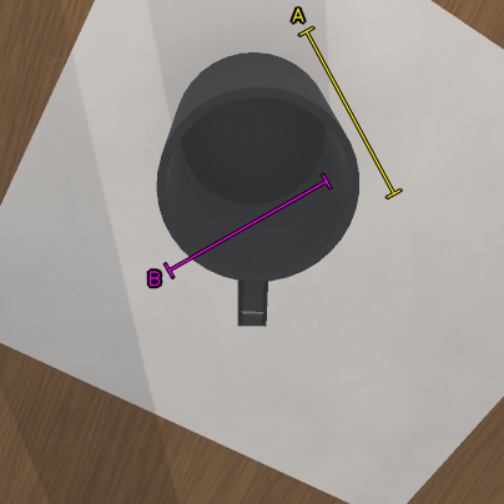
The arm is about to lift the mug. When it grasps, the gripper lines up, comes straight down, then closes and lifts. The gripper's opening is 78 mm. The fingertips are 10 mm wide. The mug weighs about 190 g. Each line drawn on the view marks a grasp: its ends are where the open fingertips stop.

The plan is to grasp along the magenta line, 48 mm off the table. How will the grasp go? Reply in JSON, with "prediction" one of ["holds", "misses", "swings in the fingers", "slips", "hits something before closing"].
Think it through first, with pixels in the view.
Open fingertips: (169, 270) and (326, 181)
Way in: a finger hits the mug at (342, 216).
Answer: {"prediction": "hits something before closing"}
